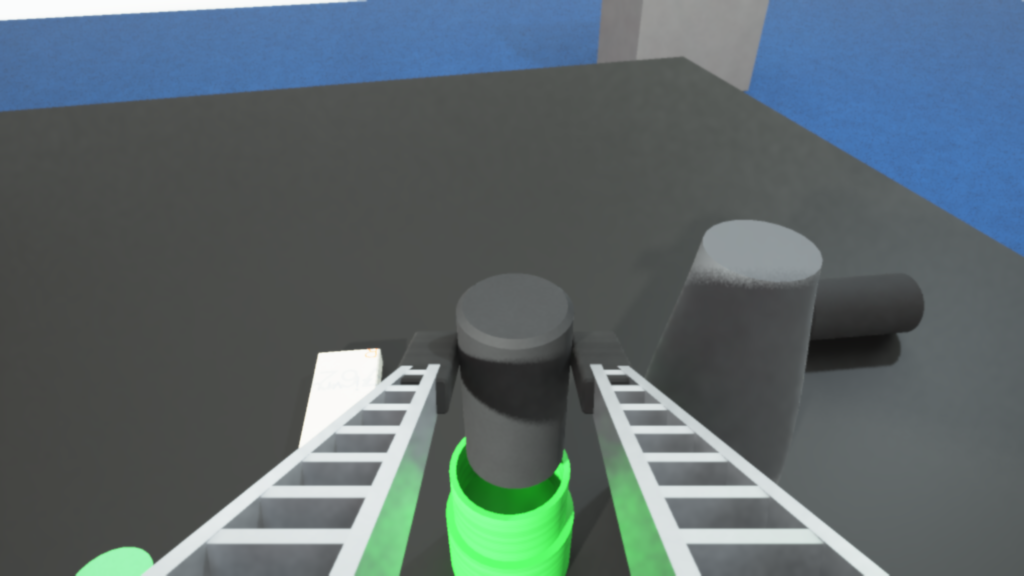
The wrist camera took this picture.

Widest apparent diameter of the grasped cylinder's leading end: 86 px
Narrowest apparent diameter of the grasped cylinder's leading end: 70 px
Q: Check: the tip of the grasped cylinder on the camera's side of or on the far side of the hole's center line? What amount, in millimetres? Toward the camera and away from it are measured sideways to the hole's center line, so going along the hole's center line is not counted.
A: Far side, 4 mm
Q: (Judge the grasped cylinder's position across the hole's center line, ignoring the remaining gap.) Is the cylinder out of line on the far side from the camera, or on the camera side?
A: On the far side from the camera, 4 mm.
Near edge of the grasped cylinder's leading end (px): [515, 487]
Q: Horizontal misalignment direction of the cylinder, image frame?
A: right
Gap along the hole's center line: 2 mm
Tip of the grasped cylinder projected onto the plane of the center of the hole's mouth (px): [515, 454]
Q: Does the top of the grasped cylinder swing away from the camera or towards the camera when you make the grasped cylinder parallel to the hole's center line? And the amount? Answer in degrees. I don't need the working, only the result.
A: 0°
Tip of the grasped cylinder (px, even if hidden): [515, 450]
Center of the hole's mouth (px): [509, 466]
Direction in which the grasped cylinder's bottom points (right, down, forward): [0.00, 0.80, 0.60]
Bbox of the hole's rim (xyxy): [455, 424, 563, 514]
